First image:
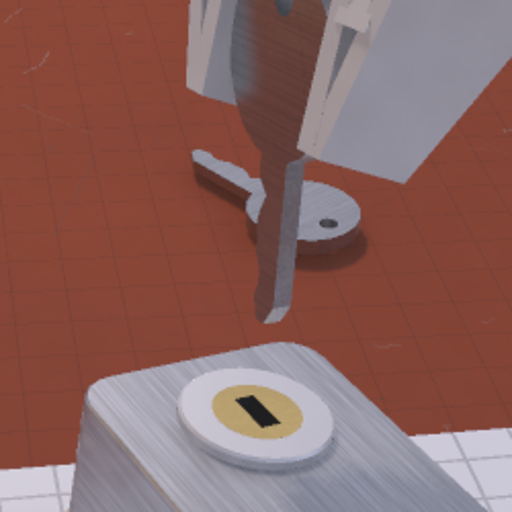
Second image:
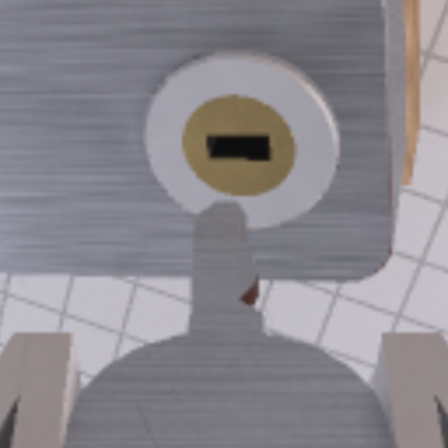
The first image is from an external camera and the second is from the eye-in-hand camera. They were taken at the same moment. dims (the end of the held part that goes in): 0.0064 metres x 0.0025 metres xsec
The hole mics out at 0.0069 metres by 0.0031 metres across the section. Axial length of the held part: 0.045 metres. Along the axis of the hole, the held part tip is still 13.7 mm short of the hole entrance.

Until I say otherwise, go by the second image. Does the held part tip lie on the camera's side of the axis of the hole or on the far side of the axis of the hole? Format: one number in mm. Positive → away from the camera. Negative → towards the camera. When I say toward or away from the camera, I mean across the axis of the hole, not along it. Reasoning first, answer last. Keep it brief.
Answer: The second image: tip at (227, 211), hole at (238, 147)
The first image: tip at (267, 319), hole at (257, 411)
Let g be the gap along the axis, d the offset away from the second image's camera, and s the offset to the right in the second image
s ≈ 1.1 mm
In the second image it looks 6.3 mm out along the axis: 0.51 g + 0.86 d - 0.01 s = 6.3
In the first image it looks 11.8 mm out along the axis: 0.83 g + 0.17 d + 0.53 s = 11.8
Solving: g = 13.7 mm, d = -0.8 mm
Answer: -0.8
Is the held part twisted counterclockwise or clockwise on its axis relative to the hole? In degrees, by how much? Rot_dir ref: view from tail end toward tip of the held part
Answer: Clockwise, 6°
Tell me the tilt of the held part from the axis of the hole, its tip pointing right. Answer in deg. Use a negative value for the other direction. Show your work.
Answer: Tip at (227, 211)
30 mm back along its center line: (227, 415)
If it were straight, that would be at (156, 414)
The difference has a component of 66.7 px right
At about 12.89 px/mm, that's 66.7 / 12.89 = 5.2 mm
Its tail end leans asin(5.2 / 30) = 10° that way, so its tip points left
Answer: -10
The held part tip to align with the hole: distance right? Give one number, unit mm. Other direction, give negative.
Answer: -1.1
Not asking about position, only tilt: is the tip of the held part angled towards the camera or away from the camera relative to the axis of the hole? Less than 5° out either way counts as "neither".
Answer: neither
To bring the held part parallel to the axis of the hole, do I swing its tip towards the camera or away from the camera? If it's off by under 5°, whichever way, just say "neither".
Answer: neither
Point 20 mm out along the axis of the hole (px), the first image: (285, 283)
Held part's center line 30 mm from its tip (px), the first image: (288, 88)
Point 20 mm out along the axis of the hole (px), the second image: (201, 250)
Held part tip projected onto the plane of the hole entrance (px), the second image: (251, 143)
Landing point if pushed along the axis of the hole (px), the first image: (249, 406)
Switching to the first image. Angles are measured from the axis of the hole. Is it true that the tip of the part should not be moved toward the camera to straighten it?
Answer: Yes
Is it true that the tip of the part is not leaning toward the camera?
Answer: No
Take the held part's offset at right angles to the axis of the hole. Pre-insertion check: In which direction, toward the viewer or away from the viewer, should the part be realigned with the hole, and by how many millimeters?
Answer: Toward the viewer, 0.8 mm
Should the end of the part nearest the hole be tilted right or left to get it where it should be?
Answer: left
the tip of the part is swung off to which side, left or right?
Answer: right
